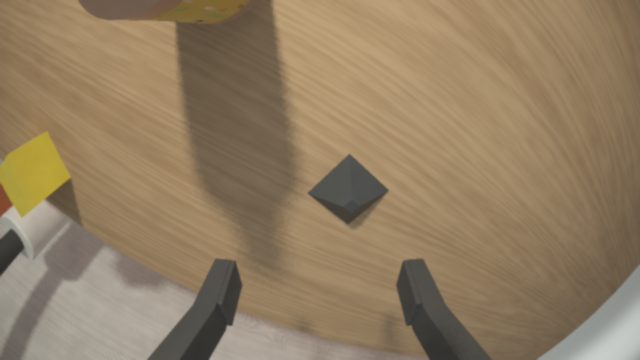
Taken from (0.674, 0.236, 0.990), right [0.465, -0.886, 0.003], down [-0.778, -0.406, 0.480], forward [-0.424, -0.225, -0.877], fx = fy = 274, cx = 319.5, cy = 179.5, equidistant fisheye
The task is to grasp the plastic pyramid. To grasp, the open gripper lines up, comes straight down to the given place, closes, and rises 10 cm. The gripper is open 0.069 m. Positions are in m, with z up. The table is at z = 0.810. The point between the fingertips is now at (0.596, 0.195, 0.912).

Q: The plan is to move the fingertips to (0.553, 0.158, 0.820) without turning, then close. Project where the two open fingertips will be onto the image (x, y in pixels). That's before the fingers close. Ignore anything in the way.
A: (292, 235) and (376, 234)

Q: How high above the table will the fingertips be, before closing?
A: 0.010 m

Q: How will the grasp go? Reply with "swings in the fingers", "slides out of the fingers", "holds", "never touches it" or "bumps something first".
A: never touches it

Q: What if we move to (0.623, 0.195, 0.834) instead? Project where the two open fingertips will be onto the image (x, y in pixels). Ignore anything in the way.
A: (283, 150) and (393, 150)

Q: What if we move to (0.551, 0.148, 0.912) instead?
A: (296, 341) and (411, 336)
